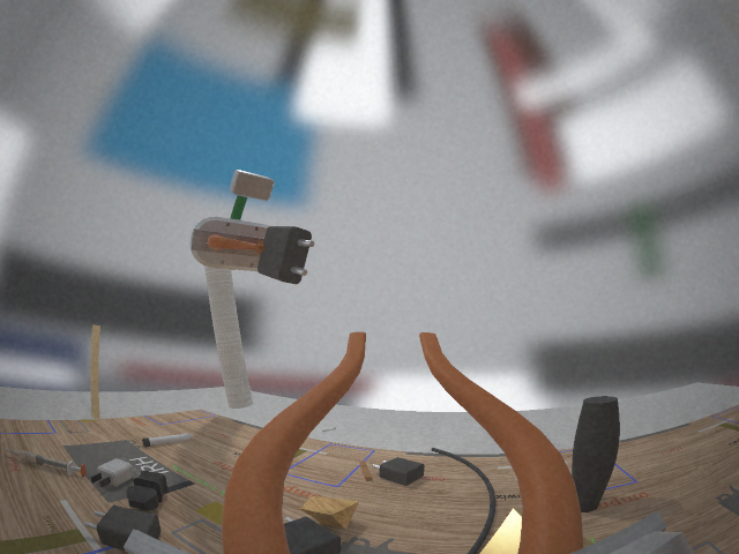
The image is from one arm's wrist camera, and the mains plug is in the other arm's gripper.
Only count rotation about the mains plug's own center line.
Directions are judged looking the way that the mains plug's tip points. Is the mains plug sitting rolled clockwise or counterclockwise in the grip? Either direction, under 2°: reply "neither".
counterclockwise
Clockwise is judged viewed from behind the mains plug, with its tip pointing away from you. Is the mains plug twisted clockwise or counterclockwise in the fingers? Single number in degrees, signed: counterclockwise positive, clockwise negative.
+7
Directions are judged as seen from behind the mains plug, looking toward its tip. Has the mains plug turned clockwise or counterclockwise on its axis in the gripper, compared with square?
counterclockwise
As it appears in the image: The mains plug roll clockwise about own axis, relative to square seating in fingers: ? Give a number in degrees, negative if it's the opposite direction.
+7
